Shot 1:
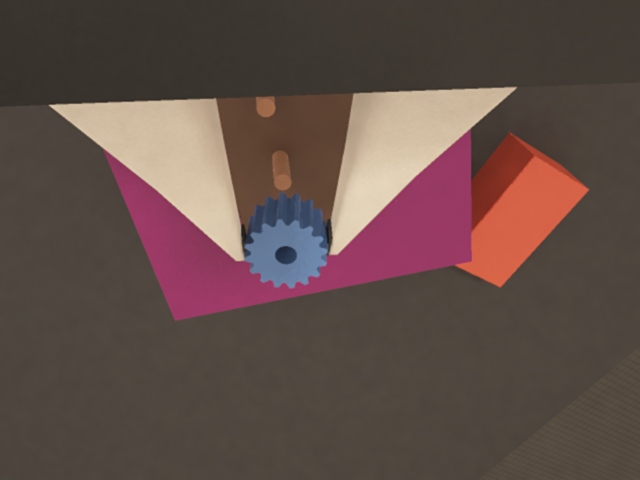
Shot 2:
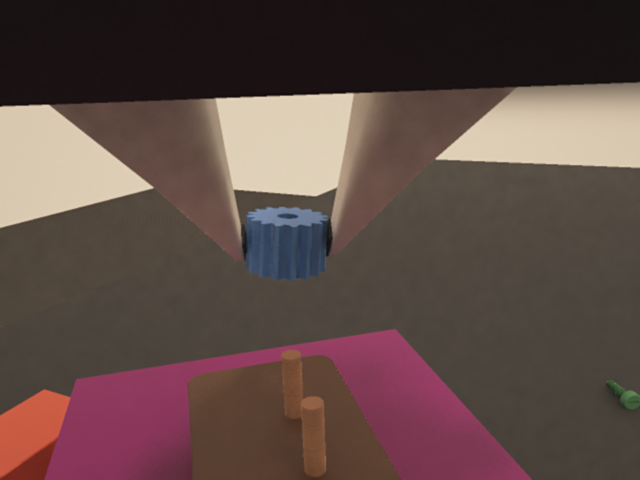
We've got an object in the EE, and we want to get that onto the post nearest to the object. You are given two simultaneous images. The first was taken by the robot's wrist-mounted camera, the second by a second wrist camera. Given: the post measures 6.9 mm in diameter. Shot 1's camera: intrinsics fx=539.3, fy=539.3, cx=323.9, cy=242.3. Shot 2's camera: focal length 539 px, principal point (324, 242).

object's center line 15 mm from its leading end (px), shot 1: (286, 250)

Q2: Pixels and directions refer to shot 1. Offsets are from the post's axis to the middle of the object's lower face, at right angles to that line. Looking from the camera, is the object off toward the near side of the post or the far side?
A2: Far side
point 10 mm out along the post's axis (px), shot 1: (284, 194)
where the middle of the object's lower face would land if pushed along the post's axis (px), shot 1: (283, 184)
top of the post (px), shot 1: (282, 182)
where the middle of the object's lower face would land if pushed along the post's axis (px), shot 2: (290, 353)
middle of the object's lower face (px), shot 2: (285, 267)
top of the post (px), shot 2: (291, 354)
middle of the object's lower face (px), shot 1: (287, 226)
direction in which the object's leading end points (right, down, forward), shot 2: [-0.06, 0.96, 0.28]
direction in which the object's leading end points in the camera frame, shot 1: [-0.02, -0.54, 0.84]
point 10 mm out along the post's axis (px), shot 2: (289, 329)
